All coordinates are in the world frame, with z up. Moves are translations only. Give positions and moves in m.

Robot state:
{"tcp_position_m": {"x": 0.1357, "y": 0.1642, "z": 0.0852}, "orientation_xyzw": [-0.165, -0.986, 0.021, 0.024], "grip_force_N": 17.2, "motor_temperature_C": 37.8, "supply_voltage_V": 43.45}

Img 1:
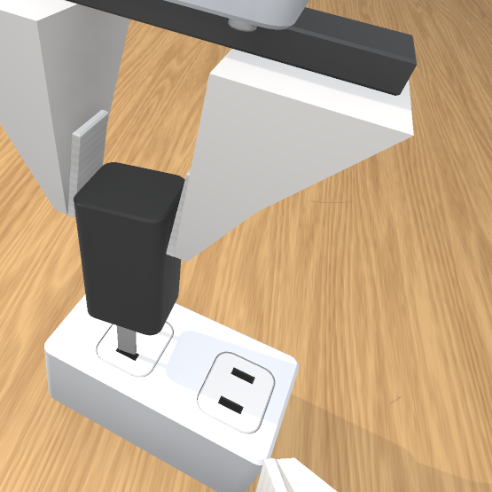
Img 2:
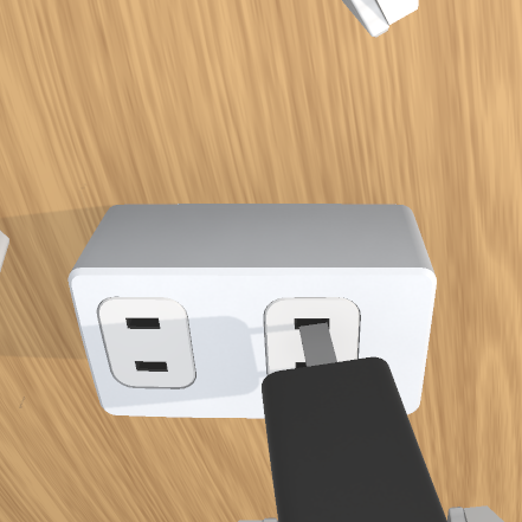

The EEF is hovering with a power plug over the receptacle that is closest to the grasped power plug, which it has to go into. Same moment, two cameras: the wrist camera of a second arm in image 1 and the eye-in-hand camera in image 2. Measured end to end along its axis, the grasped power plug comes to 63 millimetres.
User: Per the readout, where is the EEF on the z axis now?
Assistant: 0.0852 m
